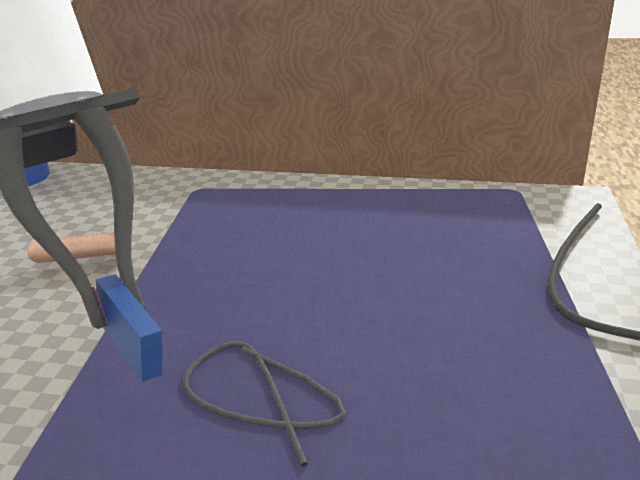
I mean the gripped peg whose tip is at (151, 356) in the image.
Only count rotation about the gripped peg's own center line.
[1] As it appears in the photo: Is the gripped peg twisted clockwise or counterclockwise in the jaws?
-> Clockwise
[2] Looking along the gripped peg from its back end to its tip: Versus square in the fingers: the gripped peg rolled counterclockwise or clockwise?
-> Counterclockwise
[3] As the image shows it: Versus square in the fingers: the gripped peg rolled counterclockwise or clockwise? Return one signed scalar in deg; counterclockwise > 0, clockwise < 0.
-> -10
